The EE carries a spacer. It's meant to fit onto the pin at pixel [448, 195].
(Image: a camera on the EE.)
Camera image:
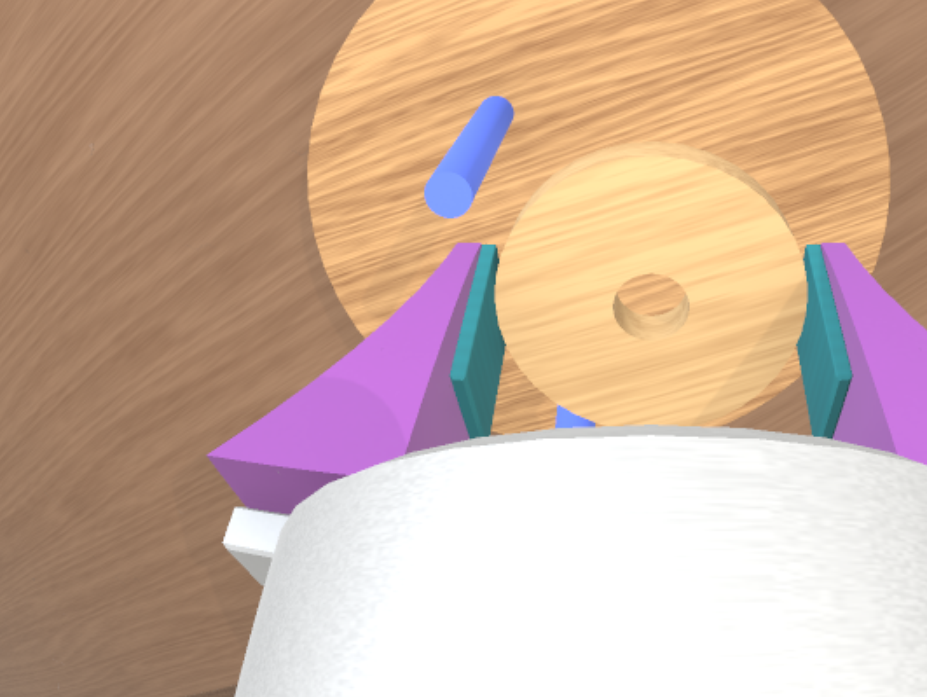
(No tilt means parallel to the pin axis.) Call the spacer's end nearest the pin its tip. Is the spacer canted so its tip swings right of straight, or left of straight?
Right
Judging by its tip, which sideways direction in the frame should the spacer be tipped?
Left
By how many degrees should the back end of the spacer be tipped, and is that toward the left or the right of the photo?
3°, toward the right.
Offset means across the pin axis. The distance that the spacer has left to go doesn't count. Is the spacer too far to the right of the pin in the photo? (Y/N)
Y
